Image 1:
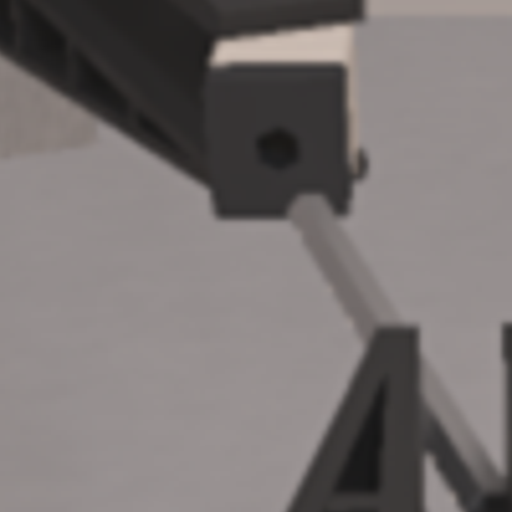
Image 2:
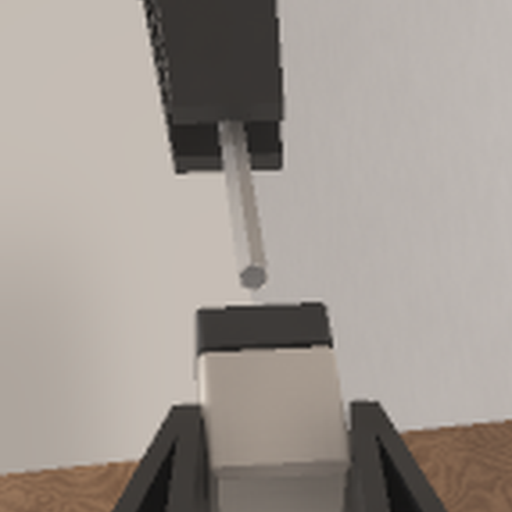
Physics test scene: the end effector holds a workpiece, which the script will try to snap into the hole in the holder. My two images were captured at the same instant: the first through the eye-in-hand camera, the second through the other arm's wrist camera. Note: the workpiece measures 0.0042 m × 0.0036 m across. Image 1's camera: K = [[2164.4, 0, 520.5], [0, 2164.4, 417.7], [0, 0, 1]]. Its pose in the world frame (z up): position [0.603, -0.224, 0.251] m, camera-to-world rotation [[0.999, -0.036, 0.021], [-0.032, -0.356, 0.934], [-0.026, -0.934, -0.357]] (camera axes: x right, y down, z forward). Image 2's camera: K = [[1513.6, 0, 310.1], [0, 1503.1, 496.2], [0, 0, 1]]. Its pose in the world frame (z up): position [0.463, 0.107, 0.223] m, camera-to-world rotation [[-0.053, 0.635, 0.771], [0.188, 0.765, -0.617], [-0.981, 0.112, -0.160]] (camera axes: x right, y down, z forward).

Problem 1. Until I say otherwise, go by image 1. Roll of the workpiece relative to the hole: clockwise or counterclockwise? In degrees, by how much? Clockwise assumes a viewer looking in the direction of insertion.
Can't tell exactly from this view: probably between 2.0° counterclockwise and 30.0° counterclockwise. I'd look again from closer, or from another side.
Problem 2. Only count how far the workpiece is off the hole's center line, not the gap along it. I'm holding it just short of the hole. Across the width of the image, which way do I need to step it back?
To the left.
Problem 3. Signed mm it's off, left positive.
-4.0 mm
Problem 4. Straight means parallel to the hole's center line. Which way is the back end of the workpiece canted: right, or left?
It's canted right.
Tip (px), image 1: (308, 212)
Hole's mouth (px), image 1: (277, 150)
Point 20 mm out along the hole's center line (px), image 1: (263, 219)
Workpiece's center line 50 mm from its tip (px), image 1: (452, 446)
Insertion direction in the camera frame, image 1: [-0.03, -0.43, 0.90]
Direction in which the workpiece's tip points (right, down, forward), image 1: [-0.29, -0.42, 0.86]
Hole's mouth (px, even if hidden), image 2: (260, 350)
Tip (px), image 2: (253, 277)
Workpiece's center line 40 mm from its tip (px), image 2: (234, 149)
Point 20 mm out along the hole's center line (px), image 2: (245, 233)
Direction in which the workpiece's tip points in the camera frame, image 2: [0.10, 0.58, -0.81]
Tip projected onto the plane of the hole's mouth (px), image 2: (266, 373)
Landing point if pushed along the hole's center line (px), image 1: (317, 156)
